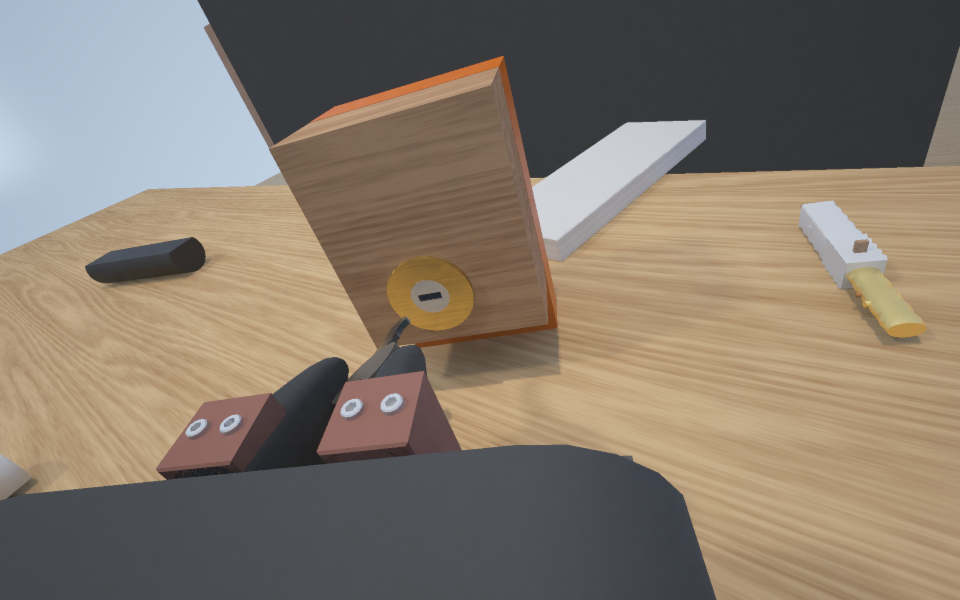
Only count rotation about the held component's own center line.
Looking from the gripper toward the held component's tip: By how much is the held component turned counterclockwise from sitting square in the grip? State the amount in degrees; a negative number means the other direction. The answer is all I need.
27
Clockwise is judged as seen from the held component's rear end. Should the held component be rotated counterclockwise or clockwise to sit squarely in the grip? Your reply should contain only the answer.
Clockwise
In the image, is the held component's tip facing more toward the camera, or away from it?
Away
